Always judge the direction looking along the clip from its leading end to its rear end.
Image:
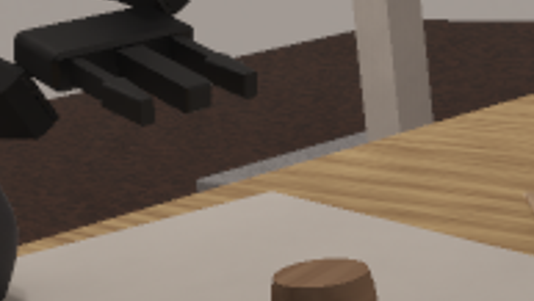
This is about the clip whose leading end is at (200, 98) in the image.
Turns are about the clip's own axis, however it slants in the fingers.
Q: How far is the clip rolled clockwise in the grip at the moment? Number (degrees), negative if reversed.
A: 29.9
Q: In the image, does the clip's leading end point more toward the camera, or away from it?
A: toward
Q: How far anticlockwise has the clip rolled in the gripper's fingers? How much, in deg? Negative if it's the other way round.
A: -29.9
